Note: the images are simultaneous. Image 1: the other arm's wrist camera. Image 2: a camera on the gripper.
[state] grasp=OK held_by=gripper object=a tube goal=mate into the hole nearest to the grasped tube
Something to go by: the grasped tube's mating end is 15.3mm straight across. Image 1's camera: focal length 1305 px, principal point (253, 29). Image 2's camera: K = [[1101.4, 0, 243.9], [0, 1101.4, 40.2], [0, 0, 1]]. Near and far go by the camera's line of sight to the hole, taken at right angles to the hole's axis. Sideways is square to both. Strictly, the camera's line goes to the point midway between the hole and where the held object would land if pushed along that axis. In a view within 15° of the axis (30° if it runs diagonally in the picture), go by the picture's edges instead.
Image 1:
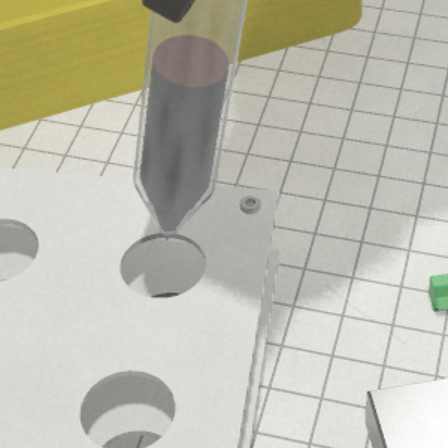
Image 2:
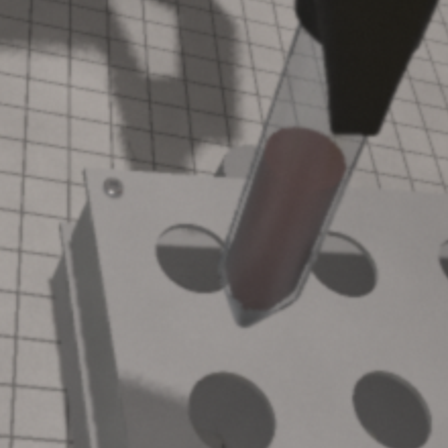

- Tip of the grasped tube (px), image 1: (167, 228)
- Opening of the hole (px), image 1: (163, 264)
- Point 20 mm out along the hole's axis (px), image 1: (156, 195)
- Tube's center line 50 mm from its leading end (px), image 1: (195, 31)
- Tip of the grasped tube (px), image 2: (243, 319)
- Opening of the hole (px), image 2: (232, 414)
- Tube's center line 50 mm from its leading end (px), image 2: (316, 128)
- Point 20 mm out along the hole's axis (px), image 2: (273, 356)
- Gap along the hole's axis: 20 mm
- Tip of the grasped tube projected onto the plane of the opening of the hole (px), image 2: (206, 376)
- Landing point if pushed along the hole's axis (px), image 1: (173, 295)
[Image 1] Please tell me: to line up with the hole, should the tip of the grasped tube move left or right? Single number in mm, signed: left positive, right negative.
2
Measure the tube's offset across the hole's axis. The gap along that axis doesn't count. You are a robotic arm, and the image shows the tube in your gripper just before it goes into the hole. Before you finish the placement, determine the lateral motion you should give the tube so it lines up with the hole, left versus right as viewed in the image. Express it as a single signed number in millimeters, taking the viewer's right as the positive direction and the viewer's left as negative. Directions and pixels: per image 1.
-2 mm
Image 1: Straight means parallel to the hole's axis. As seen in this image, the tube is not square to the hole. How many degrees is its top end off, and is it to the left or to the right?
8 degrees, to the right
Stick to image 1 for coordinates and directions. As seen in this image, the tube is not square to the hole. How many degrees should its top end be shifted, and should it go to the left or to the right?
8 degrees, to the left
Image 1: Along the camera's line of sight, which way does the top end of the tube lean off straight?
Toward the camera
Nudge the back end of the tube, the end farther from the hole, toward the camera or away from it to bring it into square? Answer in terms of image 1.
Away from it
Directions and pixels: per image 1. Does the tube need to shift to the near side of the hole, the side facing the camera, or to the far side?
far
